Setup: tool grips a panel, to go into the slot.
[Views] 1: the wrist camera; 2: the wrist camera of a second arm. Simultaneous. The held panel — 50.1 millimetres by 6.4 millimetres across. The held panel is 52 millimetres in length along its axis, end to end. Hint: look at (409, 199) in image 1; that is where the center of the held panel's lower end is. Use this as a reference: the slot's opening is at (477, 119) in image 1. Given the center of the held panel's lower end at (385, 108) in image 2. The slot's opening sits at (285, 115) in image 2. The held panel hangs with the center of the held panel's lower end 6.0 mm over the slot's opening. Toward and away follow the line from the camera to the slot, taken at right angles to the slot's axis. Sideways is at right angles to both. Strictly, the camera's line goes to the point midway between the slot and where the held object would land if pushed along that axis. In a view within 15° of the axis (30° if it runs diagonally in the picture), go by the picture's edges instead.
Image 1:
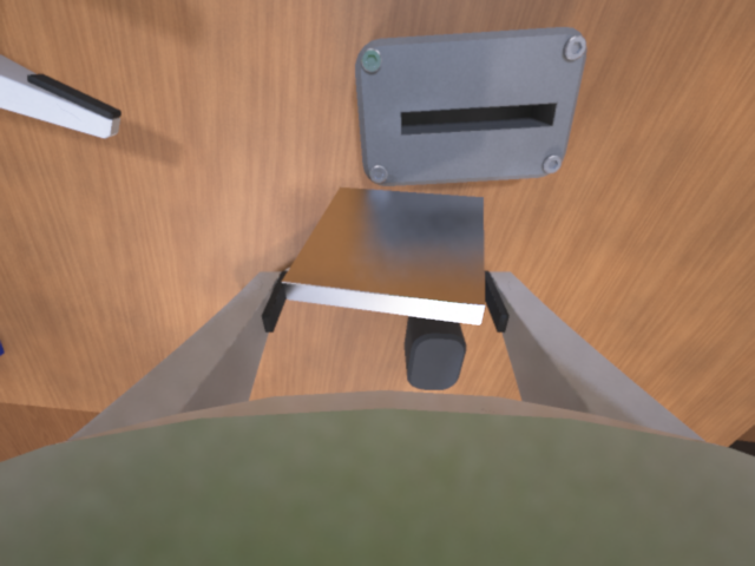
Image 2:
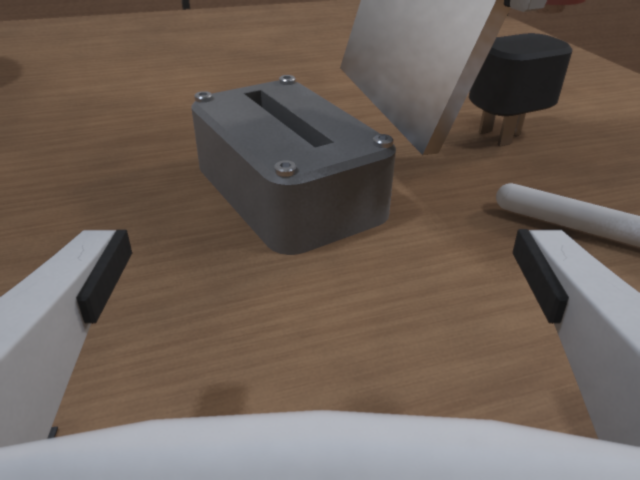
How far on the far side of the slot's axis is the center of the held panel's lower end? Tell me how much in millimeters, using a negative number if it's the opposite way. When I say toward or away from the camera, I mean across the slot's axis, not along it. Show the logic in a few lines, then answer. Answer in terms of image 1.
Image 1: leading end at (409, 199), slot at (477, 119)
Image 2: leading end at (385, 108), slot at (285, 115)
Let g be the gap along the axis, d the offset away from image 1's camera, and s the offset to the right in image 1
s ≈ -32.8 mm
In image 1 it looks -5.4 mm out along the axis: 0.29 g + 0.86 d + 0.42 s = -5.4
In image 2 it looks 1.8 mm out along the axis: 0.92 g + 0.35 d + 0.19 s = 1.8
Solving: g = 5.8 mm, d = 7.8 mm
Answer: 7.8
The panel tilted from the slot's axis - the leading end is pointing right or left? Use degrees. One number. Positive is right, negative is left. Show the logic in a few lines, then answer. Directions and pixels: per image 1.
Leading end at (409, 199)
50 mm back along its center line: (379, 298)
If it were straight, that would be at (425, 273)
The difference has a component of 54.0 px left
At about 3.99 px/mm, that's 54.0 / 3.99 = 13.5 mm
Its rear end leans asin(13.5 / 50) = 16° that way, so its leading end points right
Answer: 16
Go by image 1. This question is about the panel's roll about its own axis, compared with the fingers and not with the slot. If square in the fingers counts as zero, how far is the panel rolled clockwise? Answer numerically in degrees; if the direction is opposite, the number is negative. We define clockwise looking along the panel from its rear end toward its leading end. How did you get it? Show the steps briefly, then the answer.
Across its leading end, its midline runs from (341, 194) to (482, 205)
Square in the fingers, that would run from (340, 193) to (481, 207)
So it's rolled about 2° counterclockwise
Answer: -2
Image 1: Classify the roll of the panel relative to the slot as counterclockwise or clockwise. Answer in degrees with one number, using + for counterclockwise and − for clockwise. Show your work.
Across its leading end, its midline runs from (341, 194) to (482, 205)
Matched to the slot, that would run from (341, 197) to (482, 202)
So it's rolled about 2° clockwise
Answer: -2
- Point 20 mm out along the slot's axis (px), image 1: (494, 130)
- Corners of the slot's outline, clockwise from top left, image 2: (243, 93), (260, 89), (334, 141), (315, 147)
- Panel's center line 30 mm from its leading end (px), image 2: (421, 17)
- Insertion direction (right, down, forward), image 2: [-0.01, 0.80, 0.59]
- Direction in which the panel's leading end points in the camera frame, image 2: [-0.26, 0.71, 0.66]
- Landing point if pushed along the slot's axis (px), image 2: (383, 125)
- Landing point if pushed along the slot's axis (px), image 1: (407, 194)
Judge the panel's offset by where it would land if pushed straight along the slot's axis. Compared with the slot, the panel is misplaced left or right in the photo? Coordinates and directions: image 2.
Right
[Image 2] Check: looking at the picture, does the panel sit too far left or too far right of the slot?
Too far right
